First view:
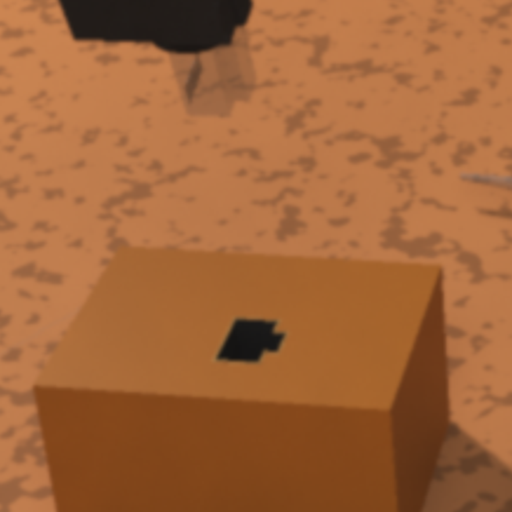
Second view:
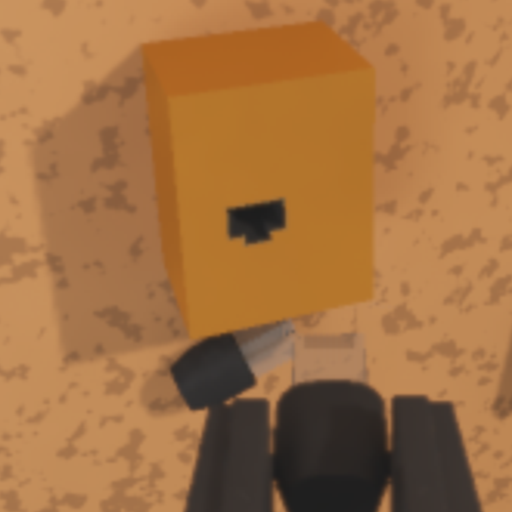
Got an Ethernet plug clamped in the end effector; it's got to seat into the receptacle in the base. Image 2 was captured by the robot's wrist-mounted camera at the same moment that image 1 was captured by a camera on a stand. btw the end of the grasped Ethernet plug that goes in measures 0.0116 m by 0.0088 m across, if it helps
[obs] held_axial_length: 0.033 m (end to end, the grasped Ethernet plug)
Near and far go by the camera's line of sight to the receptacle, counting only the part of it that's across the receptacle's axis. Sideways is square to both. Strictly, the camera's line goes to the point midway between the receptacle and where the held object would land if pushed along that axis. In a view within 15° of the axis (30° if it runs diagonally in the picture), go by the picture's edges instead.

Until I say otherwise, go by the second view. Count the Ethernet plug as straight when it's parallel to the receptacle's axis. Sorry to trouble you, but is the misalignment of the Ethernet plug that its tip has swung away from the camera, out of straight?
Yes
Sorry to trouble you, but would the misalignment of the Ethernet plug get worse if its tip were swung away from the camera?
Yes
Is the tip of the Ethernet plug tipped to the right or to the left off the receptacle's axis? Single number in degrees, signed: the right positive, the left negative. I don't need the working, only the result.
17
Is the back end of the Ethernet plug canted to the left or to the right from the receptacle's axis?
left
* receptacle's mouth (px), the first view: [247, 340]
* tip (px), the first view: [218, 89]
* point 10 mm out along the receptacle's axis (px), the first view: [240, 288]
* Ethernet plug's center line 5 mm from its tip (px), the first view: [211, 65]
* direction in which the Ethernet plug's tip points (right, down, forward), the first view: [0.07, 0.64, 0.76]
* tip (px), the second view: [329, 349]
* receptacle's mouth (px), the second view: [256, 218]
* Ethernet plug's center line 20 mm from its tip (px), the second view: [330, 435]
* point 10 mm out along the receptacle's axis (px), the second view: [270, 242]
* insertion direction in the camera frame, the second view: [-0.32, -0.38, 0.87]
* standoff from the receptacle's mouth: 45.1 mm
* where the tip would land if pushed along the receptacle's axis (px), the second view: [256, 219]
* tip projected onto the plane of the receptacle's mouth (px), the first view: [247, 340]
